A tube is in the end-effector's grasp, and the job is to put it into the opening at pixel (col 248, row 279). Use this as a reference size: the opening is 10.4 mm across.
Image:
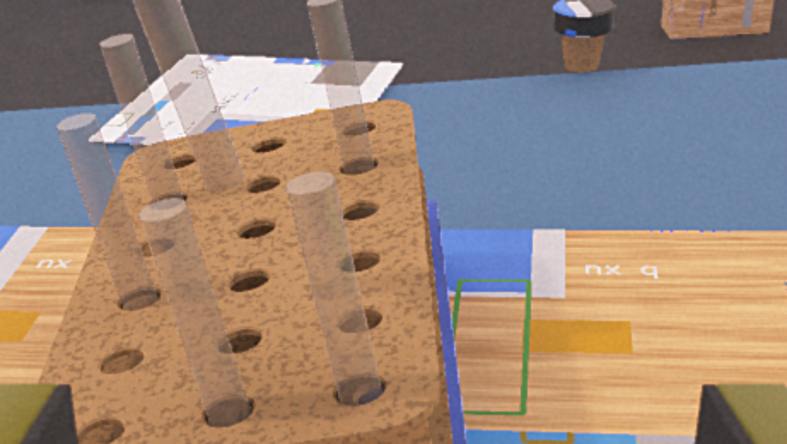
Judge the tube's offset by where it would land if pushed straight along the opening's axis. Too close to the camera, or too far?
Too close.
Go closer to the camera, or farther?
Farther.
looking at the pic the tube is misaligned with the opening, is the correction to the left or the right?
to the left
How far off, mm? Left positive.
-1.3 mm
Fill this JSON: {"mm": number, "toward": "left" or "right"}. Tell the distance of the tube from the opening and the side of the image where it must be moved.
{"mm": 1.3, "toward": "left"}
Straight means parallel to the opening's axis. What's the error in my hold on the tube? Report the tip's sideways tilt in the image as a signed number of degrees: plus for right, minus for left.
4.8°
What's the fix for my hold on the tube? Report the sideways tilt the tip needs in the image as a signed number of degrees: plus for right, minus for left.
-4.8°
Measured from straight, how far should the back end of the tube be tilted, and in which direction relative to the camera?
2.2°, toward the camera
